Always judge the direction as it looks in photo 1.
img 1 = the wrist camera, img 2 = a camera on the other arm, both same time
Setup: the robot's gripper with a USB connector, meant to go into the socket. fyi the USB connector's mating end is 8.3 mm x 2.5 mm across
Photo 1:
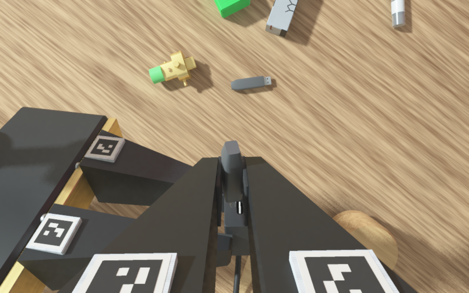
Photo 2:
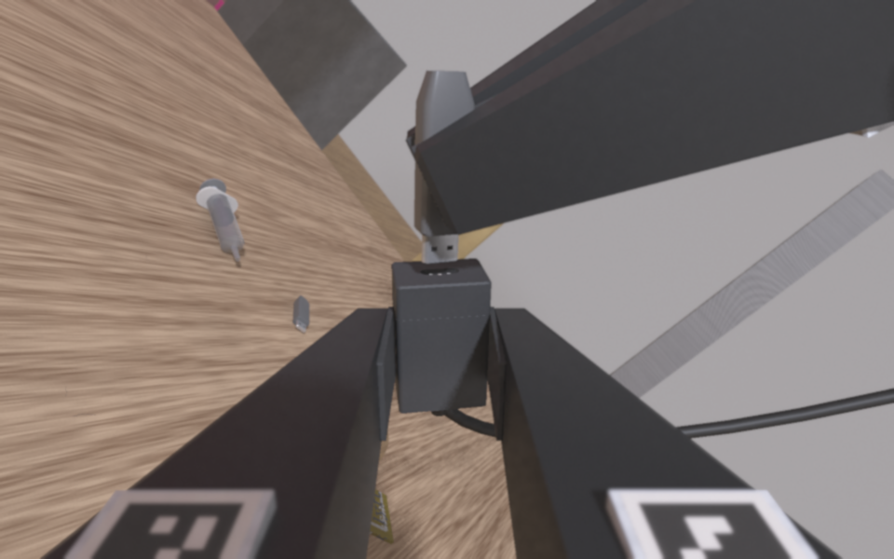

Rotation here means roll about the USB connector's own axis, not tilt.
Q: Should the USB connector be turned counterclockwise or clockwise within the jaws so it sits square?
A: Clockwise
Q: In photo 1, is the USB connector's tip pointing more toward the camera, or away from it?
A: Away
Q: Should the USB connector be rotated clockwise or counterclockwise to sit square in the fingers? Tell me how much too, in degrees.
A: 12° clockwise
